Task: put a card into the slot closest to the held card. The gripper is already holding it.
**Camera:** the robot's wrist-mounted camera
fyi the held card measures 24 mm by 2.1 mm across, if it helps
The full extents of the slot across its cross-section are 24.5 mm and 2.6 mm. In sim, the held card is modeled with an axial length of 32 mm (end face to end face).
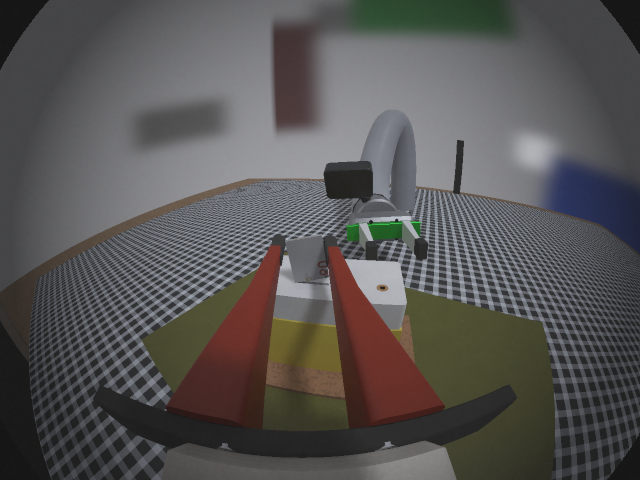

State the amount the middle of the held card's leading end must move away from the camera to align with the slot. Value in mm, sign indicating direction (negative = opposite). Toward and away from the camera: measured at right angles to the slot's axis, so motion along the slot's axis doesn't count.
-2
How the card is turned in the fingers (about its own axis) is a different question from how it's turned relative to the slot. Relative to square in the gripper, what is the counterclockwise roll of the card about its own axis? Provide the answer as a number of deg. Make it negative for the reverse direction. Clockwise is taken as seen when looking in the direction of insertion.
0
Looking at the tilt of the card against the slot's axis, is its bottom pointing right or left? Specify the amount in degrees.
right, 7°
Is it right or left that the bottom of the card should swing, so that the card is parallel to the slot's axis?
left
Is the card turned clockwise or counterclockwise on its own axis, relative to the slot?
counterclockwise
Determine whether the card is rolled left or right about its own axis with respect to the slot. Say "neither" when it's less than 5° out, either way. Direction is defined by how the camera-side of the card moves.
right
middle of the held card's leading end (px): (312,279)
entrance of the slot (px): (311,282)
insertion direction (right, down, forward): [0.03, 0.91, 0.42]
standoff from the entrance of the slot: 2 mm
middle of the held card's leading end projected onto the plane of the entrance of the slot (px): (312,281)
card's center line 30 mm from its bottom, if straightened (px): (309,240)
